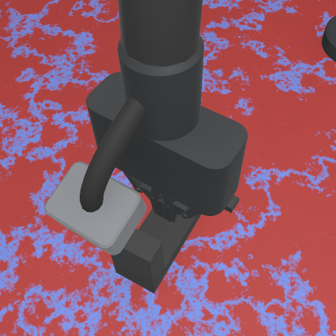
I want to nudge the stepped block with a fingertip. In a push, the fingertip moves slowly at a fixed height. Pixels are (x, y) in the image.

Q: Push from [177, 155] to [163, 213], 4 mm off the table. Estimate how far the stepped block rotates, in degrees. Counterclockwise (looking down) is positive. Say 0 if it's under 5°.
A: 0
